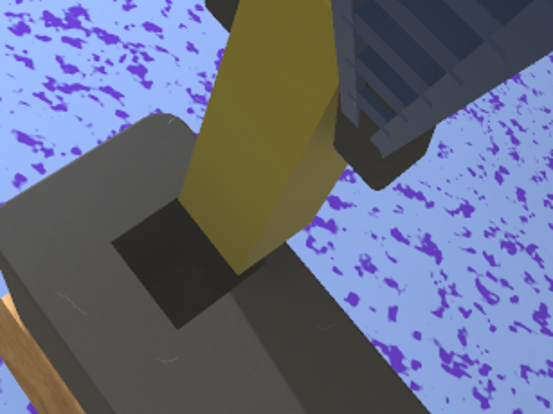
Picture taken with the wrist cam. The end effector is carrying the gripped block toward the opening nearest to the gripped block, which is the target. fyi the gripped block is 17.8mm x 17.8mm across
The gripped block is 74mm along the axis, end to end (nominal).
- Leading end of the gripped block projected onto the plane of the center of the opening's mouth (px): (243, 216)
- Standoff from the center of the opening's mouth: 1.5 mm
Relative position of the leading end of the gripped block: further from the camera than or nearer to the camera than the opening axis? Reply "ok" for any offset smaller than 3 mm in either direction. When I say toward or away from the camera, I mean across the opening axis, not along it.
Further
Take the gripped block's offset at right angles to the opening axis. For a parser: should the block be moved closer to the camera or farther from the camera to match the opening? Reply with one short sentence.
It should be moved closer to the camera.
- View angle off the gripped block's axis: 27°
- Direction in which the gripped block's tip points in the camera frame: [-0.24, 0.52, 0.82]
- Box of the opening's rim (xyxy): [110, 182, 267, 330]
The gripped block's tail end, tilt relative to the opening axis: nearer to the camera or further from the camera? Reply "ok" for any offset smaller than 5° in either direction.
ok
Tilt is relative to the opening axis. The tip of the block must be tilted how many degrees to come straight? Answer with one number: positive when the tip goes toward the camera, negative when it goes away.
-2°
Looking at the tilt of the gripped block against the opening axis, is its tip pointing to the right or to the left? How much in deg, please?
Left, 5°
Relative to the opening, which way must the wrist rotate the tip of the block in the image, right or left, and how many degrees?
Right, 5 degrees
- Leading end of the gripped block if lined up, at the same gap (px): (189, 249)
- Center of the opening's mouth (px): (189, 252)
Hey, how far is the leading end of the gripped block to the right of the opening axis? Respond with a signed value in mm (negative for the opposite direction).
+8.5
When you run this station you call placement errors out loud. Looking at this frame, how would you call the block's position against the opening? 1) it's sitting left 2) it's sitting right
2
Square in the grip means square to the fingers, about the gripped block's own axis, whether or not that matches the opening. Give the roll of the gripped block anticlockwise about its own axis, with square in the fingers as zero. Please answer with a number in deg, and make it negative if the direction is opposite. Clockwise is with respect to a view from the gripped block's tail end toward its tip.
0
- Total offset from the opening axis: 12.4 mm
